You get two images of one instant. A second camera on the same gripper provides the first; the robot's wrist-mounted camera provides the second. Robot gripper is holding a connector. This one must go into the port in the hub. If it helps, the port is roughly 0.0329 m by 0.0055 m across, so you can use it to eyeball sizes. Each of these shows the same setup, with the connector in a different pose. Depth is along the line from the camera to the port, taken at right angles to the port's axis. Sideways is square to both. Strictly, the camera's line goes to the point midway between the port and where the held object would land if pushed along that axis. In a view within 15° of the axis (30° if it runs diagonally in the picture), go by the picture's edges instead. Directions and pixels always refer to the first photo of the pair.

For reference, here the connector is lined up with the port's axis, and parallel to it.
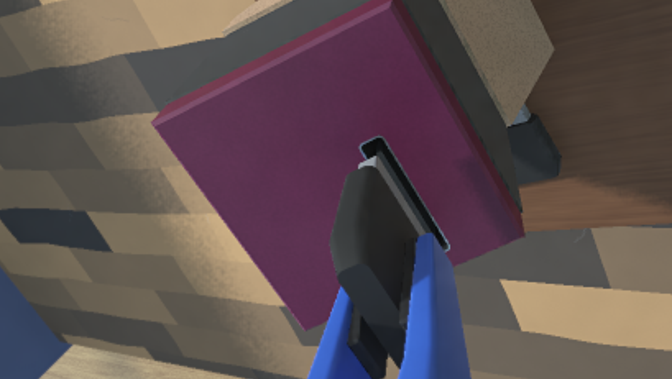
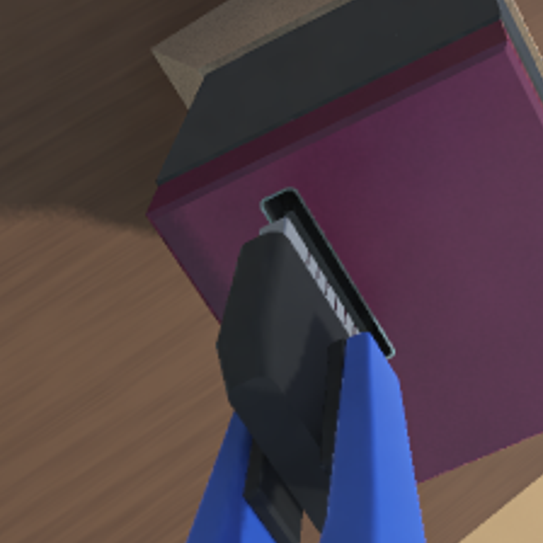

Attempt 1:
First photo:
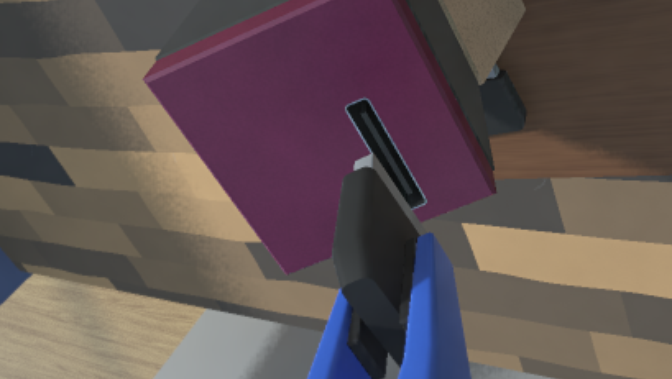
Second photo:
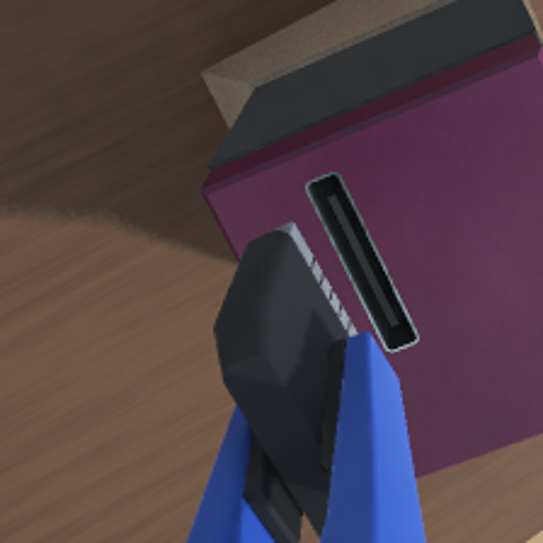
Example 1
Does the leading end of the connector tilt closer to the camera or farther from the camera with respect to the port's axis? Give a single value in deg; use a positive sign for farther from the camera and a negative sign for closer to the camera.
0

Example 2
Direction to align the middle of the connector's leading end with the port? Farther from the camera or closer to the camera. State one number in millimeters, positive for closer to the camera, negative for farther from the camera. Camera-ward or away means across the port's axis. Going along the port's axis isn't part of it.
1

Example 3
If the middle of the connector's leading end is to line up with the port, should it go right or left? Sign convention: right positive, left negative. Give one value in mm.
-4

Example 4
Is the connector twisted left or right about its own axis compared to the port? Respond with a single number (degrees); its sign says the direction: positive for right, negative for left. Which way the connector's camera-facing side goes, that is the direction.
-3

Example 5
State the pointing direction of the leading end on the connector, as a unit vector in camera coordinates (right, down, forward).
[-0.04, -0.44, 0.90]

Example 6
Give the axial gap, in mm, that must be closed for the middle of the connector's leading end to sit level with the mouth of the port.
20 mm

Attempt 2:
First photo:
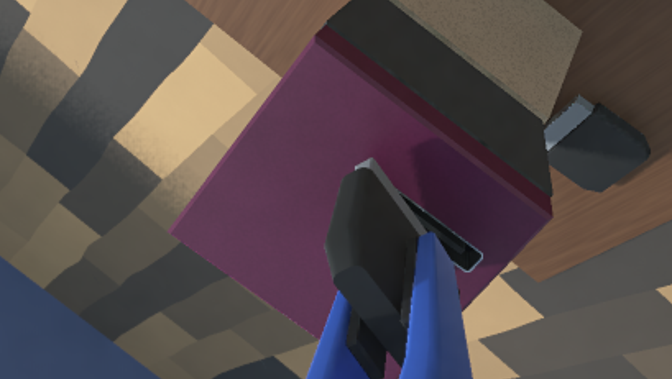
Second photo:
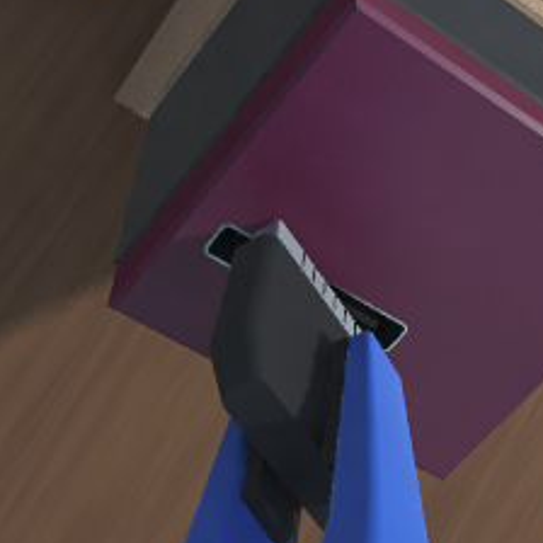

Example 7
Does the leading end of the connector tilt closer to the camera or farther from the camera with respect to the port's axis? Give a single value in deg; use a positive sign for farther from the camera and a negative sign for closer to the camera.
-4

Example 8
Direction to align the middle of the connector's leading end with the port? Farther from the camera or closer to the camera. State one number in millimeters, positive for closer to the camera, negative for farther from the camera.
-1

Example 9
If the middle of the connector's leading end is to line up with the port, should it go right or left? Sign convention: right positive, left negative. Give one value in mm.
3

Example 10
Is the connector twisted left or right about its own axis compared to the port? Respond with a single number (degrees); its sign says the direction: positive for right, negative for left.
21

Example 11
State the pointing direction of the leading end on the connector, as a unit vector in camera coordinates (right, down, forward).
[0.00, -0.35, 0.94]

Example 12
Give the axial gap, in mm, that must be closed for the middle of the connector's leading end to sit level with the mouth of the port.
2 mm

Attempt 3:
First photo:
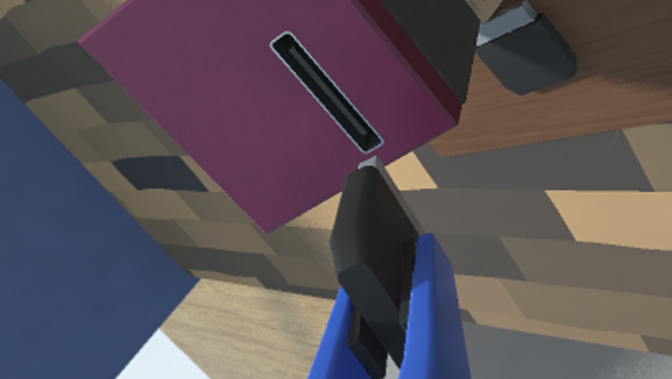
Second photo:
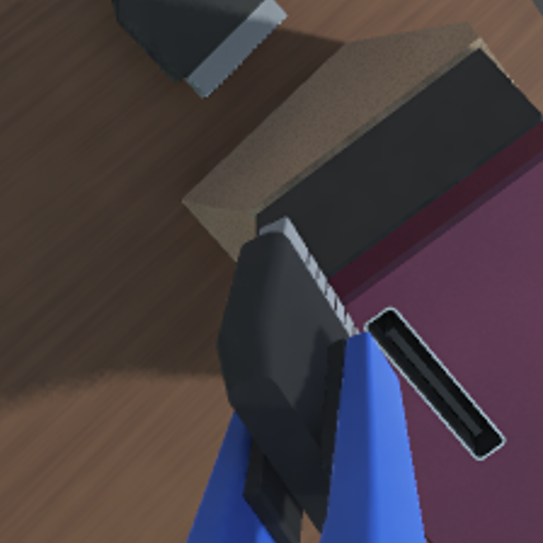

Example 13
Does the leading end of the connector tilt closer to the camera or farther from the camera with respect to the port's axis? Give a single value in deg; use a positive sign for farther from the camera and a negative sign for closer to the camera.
8

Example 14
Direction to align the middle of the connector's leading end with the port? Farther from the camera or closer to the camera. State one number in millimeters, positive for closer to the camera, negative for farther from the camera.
14

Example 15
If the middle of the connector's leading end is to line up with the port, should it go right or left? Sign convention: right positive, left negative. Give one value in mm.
-25

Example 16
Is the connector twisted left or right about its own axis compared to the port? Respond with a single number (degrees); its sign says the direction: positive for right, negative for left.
9

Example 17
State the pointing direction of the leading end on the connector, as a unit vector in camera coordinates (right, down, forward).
[0.00, -0.35, 0.94]

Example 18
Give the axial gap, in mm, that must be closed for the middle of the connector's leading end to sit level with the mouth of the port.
13 mm

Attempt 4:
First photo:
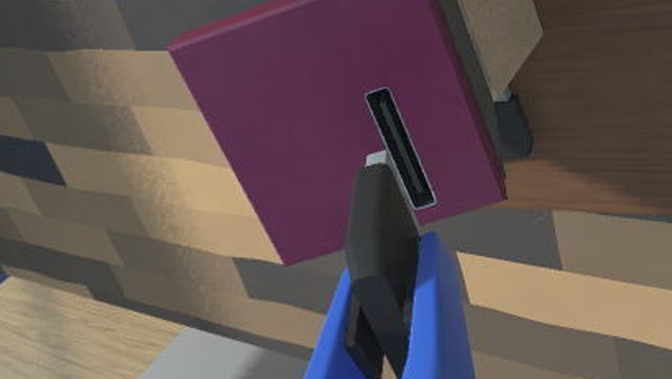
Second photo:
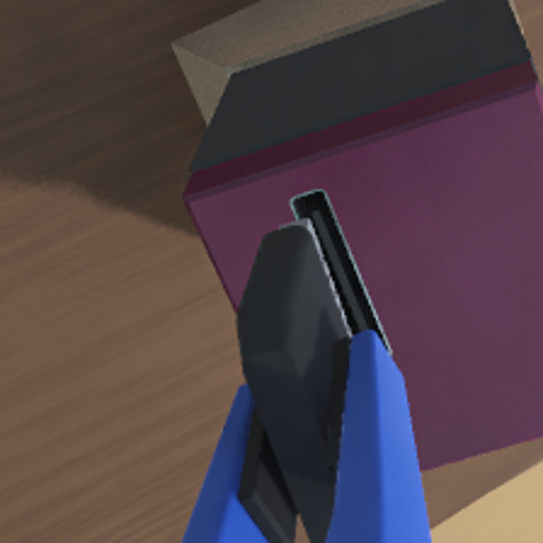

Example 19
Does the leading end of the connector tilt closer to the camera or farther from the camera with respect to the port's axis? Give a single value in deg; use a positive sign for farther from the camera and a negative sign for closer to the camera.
-4

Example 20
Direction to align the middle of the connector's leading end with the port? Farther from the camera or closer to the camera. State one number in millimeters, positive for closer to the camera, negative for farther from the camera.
4

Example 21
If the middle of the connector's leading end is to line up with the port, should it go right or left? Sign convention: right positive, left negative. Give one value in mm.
-1

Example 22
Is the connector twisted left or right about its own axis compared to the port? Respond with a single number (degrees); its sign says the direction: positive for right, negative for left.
2

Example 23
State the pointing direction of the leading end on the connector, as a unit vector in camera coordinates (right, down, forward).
[-0.02, -0.44, 0.90]

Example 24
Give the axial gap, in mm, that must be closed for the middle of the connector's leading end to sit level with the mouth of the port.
19 mm
